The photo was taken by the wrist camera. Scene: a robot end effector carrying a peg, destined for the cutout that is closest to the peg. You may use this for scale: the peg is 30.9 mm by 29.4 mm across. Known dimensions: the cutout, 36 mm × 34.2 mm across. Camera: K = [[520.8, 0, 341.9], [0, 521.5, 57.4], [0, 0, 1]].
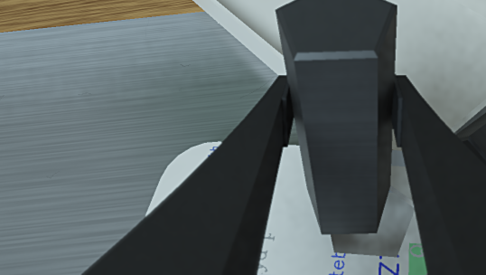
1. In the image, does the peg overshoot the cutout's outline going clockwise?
No.
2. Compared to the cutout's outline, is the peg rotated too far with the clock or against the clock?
against
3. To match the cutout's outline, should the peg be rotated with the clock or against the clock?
with
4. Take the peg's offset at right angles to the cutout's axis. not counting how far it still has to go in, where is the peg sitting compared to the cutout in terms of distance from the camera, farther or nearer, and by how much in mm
farther, 1.4 mm
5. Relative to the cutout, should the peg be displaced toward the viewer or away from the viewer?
Toward the viewer
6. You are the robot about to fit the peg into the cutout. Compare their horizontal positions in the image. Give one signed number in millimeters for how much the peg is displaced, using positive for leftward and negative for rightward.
+6.7 mm
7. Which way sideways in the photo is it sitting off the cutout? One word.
left
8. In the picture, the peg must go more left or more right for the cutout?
More right
